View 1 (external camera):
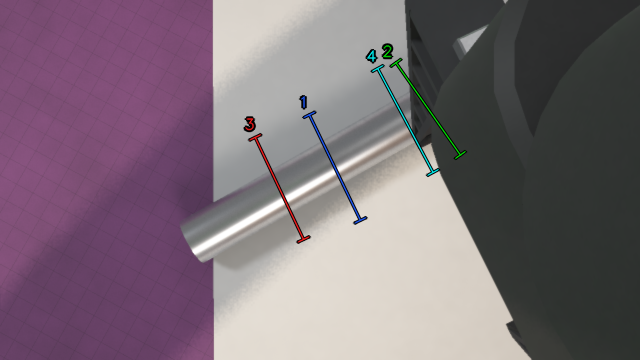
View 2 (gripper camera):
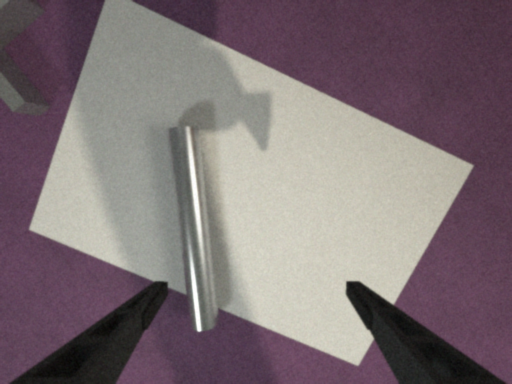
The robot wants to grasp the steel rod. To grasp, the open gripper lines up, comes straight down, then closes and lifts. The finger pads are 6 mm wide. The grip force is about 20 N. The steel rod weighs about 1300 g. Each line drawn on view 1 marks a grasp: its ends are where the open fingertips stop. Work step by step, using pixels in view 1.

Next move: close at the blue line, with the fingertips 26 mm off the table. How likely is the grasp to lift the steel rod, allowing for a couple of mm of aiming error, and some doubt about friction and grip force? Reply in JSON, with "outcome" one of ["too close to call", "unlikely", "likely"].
Open fingertips: (309, 114) and (360, 220)
Way in: clear.
The fingers overlap it by 6 mm from their tips.
They meet a corner or a slope.
That's too steep for friction to hold.
Answer: {"outcome": "unlikely"}
